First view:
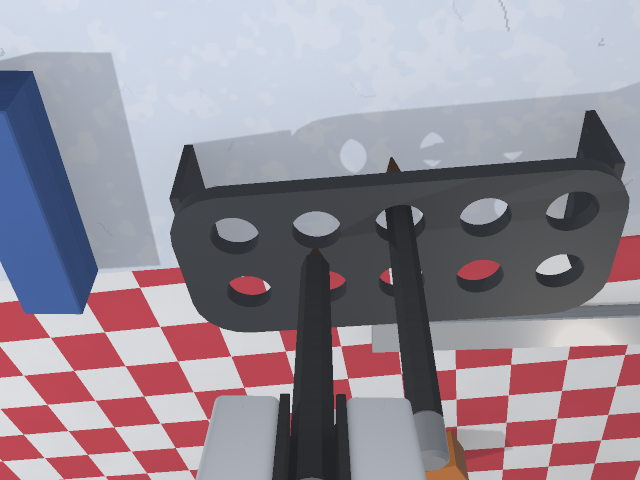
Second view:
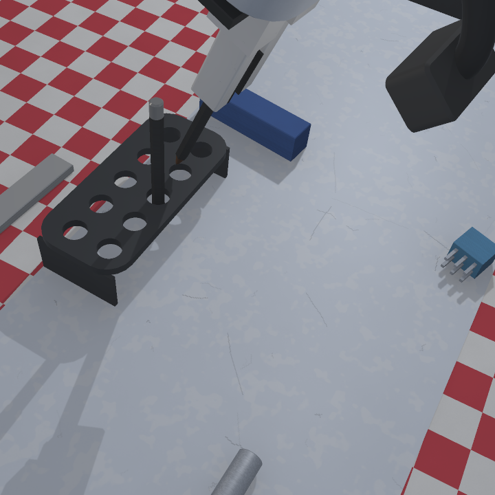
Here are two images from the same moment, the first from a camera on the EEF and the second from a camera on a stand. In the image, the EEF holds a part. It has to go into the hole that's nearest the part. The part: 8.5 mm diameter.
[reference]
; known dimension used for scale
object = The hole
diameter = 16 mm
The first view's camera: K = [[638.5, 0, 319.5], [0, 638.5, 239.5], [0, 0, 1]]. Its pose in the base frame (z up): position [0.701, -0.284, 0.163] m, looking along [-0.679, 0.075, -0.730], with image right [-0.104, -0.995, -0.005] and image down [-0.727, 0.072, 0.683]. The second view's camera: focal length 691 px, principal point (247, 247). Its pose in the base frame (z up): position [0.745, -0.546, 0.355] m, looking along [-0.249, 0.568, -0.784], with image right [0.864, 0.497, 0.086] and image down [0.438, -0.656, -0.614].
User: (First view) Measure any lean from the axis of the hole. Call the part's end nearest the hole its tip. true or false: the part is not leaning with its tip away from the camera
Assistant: false
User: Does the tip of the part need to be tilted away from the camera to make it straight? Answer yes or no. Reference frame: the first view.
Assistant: no
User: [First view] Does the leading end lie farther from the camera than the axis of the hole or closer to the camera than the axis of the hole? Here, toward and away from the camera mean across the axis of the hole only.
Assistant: Farther
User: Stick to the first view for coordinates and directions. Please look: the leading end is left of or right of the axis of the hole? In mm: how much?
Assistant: 0.2 mm left
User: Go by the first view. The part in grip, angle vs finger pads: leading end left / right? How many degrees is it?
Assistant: 0 degrees
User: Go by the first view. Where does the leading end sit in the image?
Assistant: (315, 247)
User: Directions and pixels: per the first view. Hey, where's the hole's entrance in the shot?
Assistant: (316, 230)
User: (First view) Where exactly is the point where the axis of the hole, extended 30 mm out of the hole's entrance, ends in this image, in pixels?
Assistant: (315, 302)
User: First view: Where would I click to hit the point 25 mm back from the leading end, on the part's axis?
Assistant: (314, 282)
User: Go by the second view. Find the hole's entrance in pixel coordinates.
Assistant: (180, 171)
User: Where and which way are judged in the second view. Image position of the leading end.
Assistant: (175, 165)
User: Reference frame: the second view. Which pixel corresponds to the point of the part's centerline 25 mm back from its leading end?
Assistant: (186, 146)
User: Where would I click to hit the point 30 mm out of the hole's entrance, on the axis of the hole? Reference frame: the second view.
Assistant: (180, 139)
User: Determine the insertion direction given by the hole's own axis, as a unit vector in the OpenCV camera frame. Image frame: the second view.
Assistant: [-0.09, 0.61, 0.78]
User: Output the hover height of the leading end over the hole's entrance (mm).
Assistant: 3.5
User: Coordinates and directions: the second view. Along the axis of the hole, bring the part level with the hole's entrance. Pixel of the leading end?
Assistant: (175, 168)
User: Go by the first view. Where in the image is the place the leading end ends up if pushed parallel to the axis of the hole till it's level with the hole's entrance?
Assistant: (315, 240)
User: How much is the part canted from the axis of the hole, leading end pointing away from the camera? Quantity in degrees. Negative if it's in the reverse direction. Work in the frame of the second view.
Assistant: +14
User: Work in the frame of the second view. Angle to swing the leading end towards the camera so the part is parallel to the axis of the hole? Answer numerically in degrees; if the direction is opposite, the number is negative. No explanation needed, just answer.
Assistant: +14
